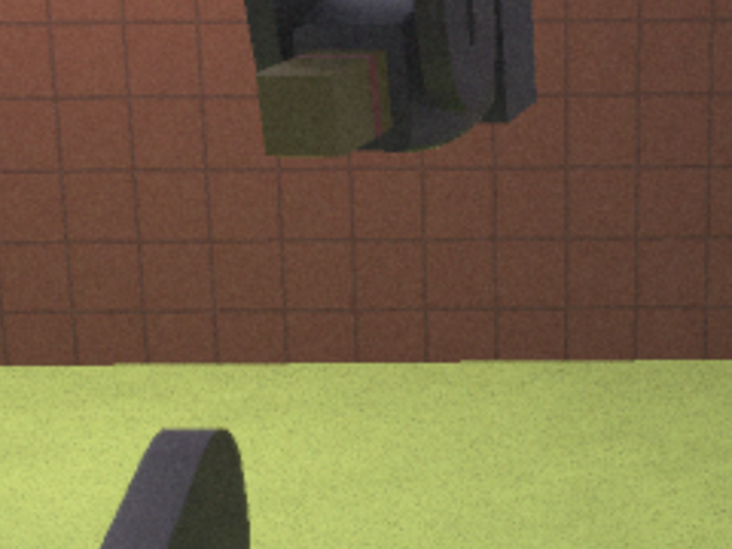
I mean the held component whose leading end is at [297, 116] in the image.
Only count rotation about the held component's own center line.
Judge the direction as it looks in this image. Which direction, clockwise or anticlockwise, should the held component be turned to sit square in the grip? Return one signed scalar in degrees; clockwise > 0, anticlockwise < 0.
-0.5
